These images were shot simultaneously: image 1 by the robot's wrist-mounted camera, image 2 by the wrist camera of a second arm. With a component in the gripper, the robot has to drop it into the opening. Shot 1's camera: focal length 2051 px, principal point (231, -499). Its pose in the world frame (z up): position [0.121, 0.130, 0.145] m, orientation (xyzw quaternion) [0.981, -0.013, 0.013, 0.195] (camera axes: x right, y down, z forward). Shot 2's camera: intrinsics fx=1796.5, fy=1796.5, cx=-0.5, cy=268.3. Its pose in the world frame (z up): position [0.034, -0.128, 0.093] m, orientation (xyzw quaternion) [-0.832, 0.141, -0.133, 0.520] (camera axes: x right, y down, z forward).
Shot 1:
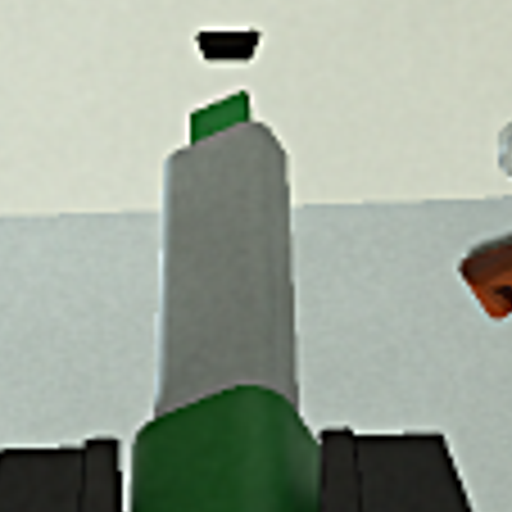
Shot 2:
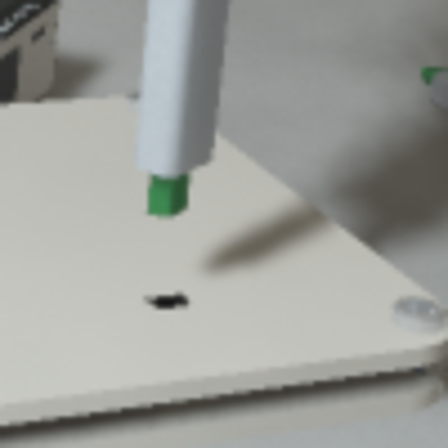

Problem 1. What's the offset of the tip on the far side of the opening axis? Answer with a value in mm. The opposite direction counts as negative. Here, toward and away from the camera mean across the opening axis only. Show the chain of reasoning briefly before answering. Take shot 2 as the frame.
Shot 2: tip at (168, 210), opening at (169, 301)
Shot 1: tip at (225, 113), opening at (228, 46)
Let g be the gap along the axis, d the offset away from shot 2's camera, and s the offset to the right in shot 2
s ≈ -1.3 mm
In shot 2 it looks 9.7 mm out along the axis: 0.9 g + 0.43 d = 9.7
In shot 1 it looks 4.9 mm out along the axis: 0.61 g - 0.68 d + 0.41 s = 4.9
Solving: g = 10.2 mm, d = 1.2 mm
Answer: 1.2
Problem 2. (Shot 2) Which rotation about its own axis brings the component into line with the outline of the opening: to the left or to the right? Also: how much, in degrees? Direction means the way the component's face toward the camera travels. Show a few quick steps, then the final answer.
Across its tip, its midline runs from (158, 207) to (178, 214)
Matched to the opening, that would run from (163, 206) to (174, 215)
So it's rolled about 27° to the right
Answer: 27° left
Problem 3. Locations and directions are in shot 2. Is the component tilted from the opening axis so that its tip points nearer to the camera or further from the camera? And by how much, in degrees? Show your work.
Tip at (168, 210)
20 mm back along its center line: (186, 32)
If it were straight, that would be at (190, 32)
The difference has a component of 0.7 px nearer to the camera
At about 2.89 px/mm, that's 0.7 / 2.89 = 0.2 mm
Its tail end leans asin(0.2 / 20) = 1° that way, so its tip points further from the camera
Answer: 1° further
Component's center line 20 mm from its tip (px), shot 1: (225, 309)
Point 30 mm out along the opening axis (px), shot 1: (241, 325)
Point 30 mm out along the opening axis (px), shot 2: (202, 38)
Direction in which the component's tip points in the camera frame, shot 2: [-0.05, 0.90, 0.43]
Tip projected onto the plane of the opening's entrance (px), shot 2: (158, 295)
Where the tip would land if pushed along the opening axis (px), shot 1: (221, 30)
